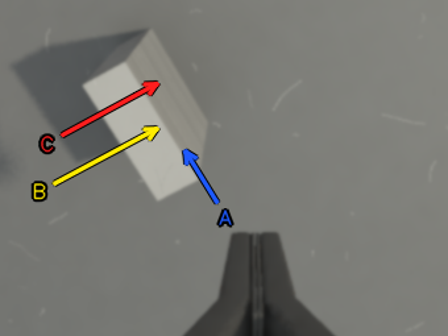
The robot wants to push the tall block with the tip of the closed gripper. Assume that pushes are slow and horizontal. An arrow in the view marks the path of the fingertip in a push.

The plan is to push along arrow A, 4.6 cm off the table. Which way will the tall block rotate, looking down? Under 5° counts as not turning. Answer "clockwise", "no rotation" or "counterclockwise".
no rotation
